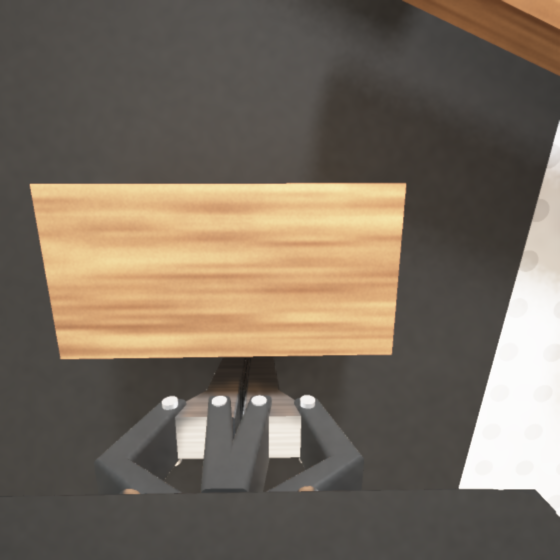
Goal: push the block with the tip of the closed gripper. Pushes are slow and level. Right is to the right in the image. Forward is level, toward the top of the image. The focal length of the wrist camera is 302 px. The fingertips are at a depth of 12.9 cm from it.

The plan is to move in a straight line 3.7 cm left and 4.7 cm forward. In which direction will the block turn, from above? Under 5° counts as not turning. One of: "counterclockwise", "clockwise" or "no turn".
clockwise
